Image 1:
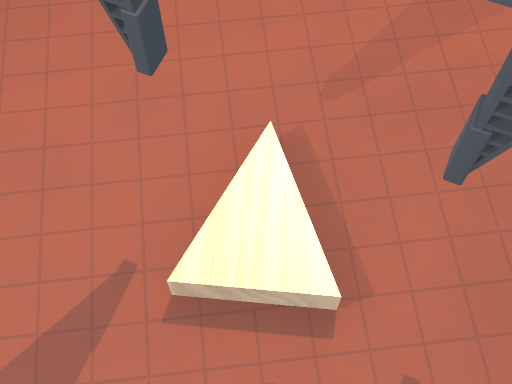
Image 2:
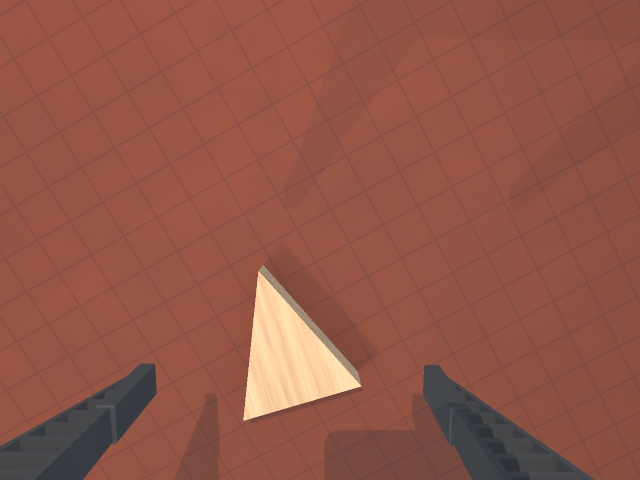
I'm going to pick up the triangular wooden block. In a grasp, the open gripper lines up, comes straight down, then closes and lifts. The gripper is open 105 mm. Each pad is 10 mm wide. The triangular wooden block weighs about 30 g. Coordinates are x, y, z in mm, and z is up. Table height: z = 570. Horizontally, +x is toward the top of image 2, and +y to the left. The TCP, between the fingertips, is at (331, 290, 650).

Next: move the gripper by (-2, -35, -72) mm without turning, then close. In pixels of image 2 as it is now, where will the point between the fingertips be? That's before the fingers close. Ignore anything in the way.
(359, 324)

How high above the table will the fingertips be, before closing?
9 mm

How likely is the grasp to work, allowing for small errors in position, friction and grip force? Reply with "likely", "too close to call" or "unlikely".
unlikely

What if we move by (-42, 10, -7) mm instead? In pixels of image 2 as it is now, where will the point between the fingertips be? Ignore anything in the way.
(269, 466)

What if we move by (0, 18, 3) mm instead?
(242, 383)

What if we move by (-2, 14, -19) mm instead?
(262, 363)

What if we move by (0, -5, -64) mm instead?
(307, 325)
